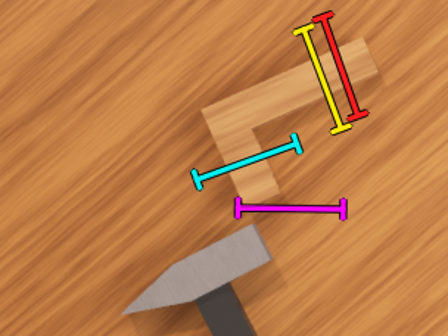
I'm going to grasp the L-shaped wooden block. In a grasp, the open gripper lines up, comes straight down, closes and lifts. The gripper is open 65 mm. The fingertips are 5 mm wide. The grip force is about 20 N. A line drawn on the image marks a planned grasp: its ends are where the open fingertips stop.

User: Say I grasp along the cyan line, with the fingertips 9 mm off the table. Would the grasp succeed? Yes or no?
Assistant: Yes
